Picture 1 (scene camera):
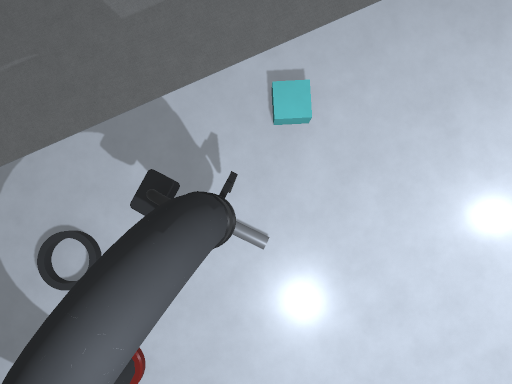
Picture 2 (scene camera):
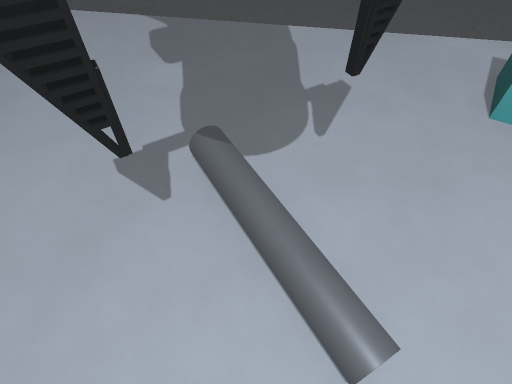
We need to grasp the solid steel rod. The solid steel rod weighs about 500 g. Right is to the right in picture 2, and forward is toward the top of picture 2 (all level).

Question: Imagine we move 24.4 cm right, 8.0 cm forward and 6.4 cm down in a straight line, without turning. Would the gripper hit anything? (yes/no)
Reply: yes
